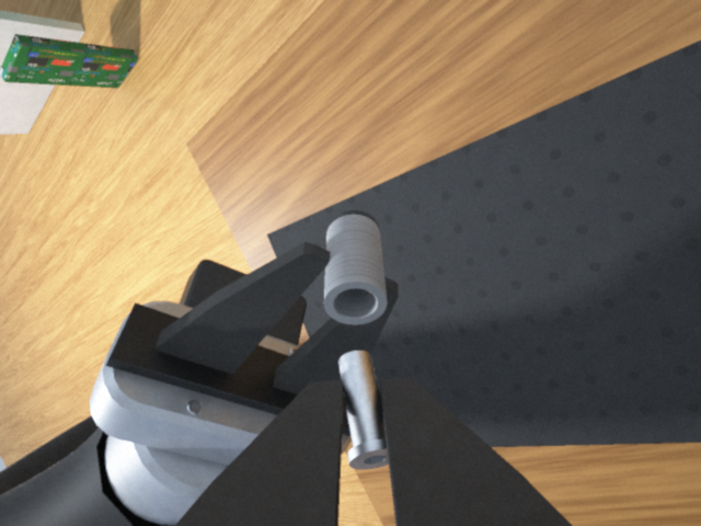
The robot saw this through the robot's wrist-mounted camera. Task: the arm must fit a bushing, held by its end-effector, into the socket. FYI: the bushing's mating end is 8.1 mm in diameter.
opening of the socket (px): (355, 304)
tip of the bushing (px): (355, 359)
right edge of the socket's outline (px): (376, 303)
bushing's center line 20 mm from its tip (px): (371, 441)
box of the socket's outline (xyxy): [334, 289, 376, 318]
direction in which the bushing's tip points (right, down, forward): [-0.17, -0.72, 0.67]
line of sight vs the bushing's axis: 60°
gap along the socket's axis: 12.6 mm
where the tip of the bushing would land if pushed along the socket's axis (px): (353, 319)
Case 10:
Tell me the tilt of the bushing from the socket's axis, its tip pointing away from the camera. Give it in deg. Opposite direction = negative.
-6
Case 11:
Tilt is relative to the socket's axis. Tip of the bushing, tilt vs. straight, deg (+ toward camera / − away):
6°
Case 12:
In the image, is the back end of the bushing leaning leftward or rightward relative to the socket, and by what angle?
Rightward, 9°
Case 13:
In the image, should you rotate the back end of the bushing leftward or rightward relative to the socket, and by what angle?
Leftward, 9°
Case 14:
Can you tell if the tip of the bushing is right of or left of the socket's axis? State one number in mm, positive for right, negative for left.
-0.5
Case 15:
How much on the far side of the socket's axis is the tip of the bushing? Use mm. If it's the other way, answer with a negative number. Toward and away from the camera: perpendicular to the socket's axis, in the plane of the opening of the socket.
6.1
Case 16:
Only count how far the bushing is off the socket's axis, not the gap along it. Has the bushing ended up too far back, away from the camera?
Yes
